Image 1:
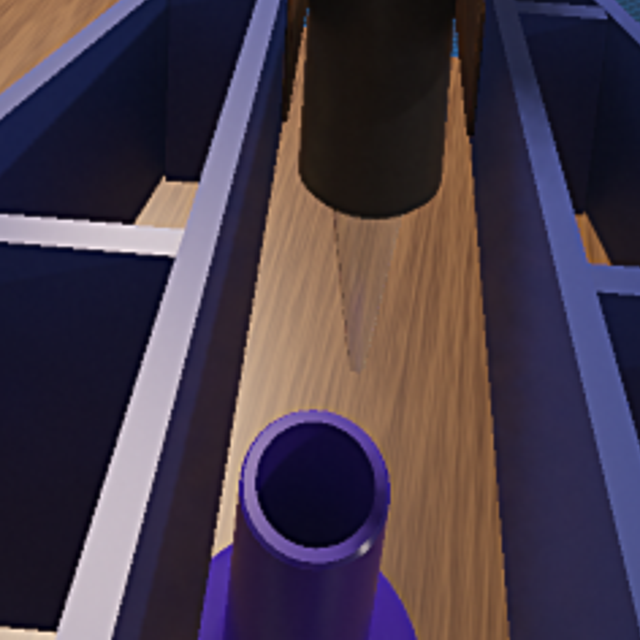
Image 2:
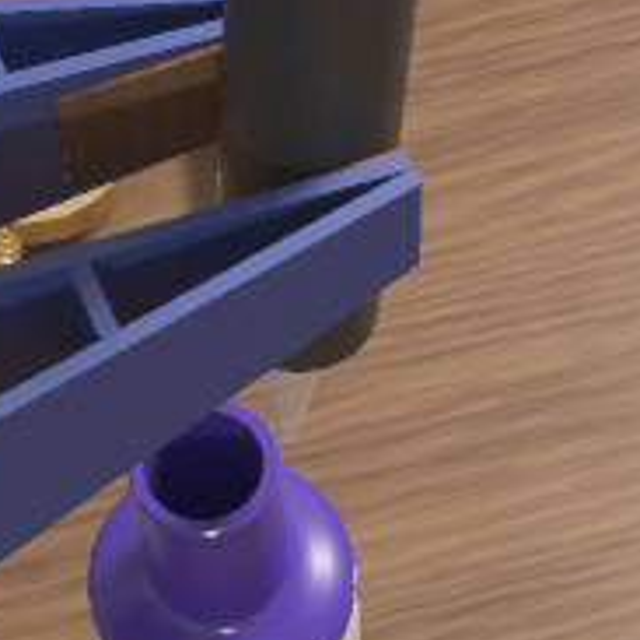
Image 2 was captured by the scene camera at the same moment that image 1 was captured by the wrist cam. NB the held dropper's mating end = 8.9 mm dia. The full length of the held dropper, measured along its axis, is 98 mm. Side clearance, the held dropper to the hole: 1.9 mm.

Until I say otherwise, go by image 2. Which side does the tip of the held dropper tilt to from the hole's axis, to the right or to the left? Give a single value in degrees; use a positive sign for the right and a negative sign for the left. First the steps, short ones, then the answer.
Tip at (286, 435)
50 mm back along its center line: (310, 123)
If it were straight, that would be at (260, 167)
The difference has a component of 55.9 px to the right
At about 11.8 px/mm, that's 55.9 / 11.8 = 4.7 mm
Its tail end leans asin(4.7 / 50) = 5° that way, so its tip points to the left
So: -5

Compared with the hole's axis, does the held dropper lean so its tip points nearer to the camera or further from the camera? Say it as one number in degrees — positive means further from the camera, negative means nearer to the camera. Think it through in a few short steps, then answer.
If it were straight, the held dropper would be seen about 27° from end-on
It's seen about 32° from end-on
Its tail end leans 32 - 27 = 5° further from the camera, so its tip points nearer to the camera
So: -5

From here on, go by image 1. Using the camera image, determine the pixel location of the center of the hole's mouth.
(315, 481)

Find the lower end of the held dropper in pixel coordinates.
(356, 365)

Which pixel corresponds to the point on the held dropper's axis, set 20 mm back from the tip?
(368, 198)

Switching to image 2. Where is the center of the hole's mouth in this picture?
(203, 464)

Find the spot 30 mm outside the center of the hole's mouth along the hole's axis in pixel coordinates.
(180, 322)

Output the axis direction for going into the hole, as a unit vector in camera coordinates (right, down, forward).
[0.02, 0.50, 0.87]

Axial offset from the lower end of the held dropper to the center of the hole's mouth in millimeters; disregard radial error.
6.1 mm

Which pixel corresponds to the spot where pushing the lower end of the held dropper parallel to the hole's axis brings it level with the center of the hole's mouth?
(288, 462)

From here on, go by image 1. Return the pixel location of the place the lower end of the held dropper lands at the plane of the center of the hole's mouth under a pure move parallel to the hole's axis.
(350, 409)

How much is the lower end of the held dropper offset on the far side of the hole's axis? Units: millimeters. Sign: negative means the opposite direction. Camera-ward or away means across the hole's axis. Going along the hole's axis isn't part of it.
8.4

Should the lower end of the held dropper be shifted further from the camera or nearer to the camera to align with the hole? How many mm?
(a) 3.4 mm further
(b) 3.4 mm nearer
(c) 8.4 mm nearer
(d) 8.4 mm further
c
